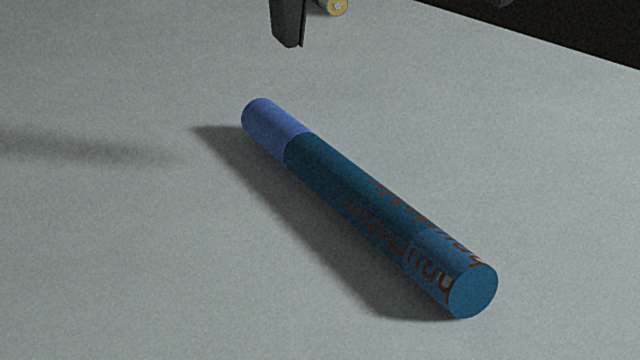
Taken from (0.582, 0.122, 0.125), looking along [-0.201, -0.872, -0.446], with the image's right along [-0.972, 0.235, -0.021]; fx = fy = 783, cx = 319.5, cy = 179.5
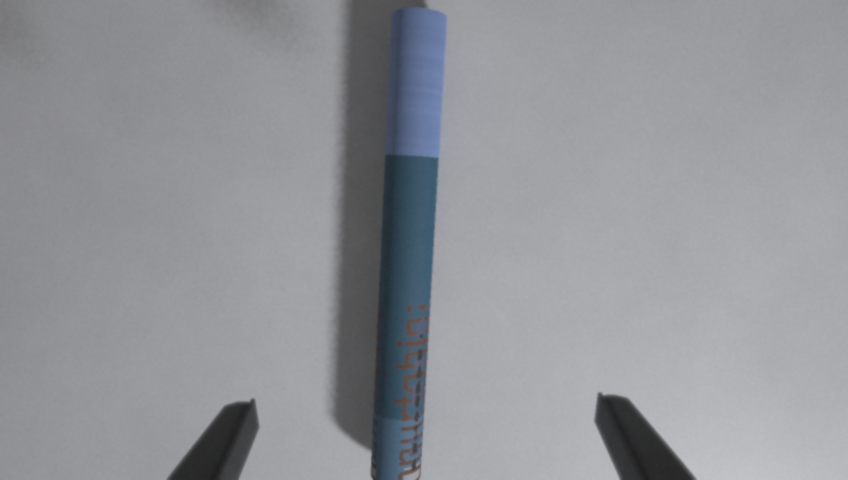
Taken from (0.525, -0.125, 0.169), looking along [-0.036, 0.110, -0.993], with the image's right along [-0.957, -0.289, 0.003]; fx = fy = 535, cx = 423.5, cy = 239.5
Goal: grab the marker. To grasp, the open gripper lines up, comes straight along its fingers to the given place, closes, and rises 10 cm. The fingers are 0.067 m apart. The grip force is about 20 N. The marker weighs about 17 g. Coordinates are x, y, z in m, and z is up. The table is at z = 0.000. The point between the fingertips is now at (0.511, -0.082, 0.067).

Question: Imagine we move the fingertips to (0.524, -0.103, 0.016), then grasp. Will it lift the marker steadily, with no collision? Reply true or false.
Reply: false

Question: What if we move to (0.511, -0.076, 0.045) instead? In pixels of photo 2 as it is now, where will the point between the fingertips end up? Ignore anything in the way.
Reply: (418, 394)
